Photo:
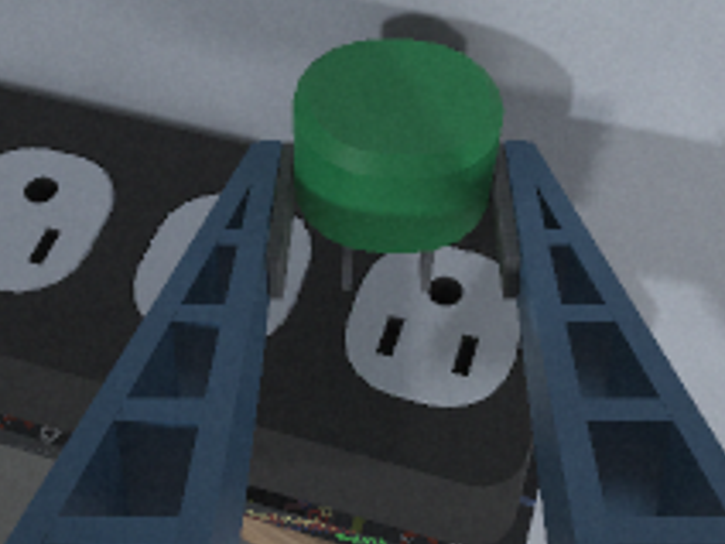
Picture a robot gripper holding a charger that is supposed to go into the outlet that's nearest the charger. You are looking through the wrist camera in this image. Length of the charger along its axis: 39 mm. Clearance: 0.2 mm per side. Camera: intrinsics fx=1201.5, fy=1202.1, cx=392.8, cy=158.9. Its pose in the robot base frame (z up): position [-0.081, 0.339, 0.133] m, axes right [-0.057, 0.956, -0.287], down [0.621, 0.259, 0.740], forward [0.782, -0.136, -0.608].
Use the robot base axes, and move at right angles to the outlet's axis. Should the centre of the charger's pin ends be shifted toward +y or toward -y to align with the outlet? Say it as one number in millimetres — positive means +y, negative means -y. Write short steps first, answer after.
Move to the right ≈ 8.6 mm, along [-0.06, 0.96, -0.26]
Move further from the camera ≈ -9.2 mm, along [0.02, -0.26, -0.97]
y: 8.6 × 0.96 + -9.2 × -0.26 = 10.6 mm
=> 10.6
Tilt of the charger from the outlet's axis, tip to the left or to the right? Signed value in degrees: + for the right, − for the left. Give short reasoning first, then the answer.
Tip at [385, 250]
30 mm back along its center line: [396, 133]
If it were straight, that would be at [384, 133]
The difference has a component of 11.5 px to the right
At about 6.78 px/mm, that's 11.5 / 6.78 = 1.7 mm
Its rear end leans asin(1.7 / 30) = 3° that way, so its tip points to the left
=> -3
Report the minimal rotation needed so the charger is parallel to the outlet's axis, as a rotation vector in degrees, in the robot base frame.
[0, 1, 3]
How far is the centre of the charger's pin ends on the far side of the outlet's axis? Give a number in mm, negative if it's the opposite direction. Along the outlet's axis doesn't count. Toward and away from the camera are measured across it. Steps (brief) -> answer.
Tip at [385, 250], outlet at [436, 319]
Gap along the axis ≈ 6.4 mm
Pushed straight in, it lands at [385, 272]
Its miss has a component of 46.2 px further from the camera
Scale that way ≈ 5.02 px/mm
Offset = 46.2 / 5.02 = 9.2 mm
=> 9.2
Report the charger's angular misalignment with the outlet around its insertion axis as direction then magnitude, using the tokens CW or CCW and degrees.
CCW 17
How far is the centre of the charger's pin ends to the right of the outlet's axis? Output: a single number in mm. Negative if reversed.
-8.6
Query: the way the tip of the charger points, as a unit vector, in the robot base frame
[1.00, 0.00, 0.02]
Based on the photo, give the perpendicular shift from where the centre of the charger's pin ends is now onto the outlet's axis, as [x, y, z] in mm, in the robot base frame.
[-0.6, 10.7, 6.6]
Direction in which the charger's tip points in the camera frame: [-0.06, 0.63, 0.77]
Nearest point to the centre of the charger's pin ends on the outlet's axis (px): [437, 298]
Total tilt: 3°
